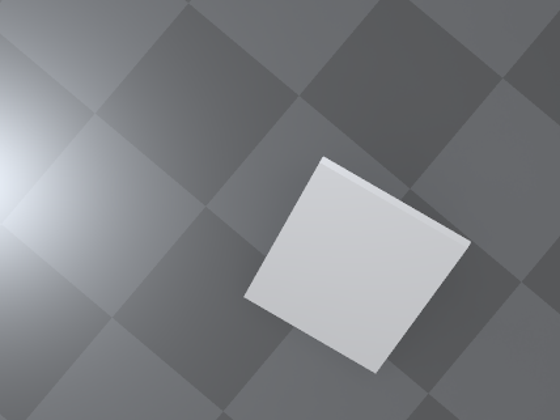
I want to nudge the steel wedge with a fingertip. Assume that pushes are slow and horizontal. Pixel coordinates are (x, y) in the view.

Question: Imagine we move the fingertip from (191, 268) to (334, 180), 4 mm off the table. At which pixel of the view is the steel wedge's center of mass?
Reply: (359, 253)

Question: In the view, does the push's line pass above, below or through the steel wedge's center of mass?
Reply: Above it

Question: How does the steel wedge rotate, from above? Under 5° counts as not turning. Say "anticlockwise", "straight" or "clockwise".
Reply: clockwise
